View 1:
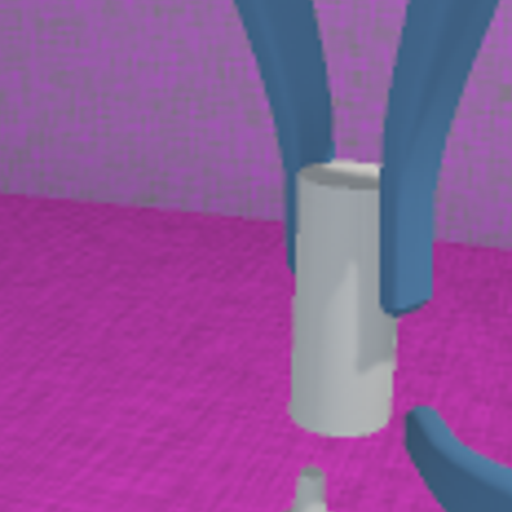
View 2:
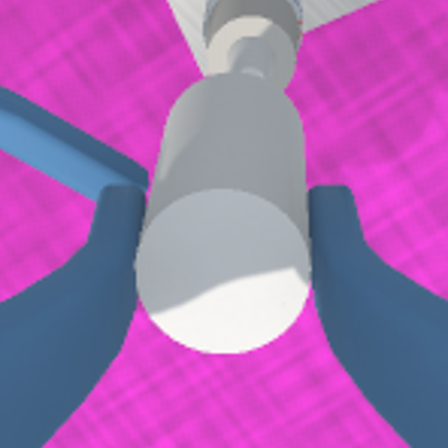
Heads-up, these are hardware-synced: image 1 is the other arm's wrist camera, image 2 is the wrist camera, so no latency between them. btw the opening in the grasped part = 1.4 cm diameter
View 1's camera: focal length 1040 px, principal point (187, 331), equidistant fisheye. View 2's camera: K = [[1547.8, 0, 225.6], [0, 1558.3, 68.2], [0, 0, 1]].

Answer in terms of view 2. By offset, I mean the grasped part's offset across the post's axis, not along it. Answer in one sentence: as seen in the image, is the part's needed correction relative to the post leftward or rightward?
Its needed correction is rightward.
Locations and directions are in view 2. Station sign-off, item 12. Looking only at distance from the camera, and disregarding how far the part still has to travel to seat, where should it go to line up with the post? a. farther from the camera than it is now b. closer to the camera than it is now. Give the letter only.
b
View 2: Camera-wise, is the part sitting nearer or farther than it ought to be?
farther
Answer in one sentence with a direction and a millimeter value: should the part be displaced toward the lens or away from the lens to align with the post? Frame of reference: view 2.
It should be displaced 4 mm toward the lens.
